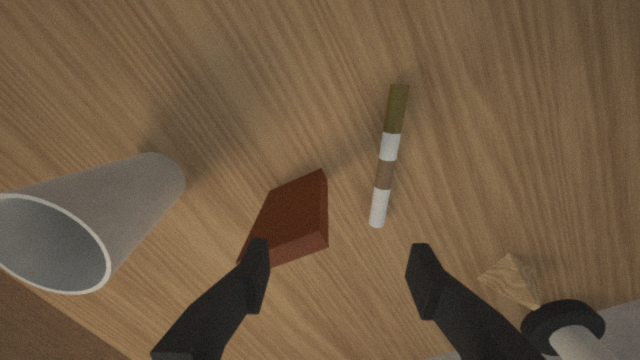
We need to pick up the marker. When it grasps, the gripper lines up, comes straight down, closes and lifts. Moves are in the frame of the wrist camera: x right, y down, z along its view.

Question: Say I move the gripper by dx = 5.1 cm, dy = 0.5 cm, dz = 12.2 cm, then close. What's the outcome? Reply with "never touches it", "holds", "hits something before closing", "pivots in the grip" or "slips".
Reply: holds

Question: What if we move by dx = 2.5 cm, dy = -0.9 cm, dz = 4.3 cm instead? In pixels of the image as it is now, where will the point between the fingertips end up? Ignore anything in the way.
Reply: (367, 227)

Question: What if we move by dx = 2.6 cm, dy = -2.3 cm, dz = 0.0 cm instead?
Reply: (383, 217)

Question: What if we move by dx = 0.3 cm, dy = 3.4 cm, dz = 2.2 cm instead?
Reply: (340, 299)

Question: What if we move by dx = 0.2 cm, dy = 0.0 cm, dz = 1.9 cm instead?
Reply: (338, 248)
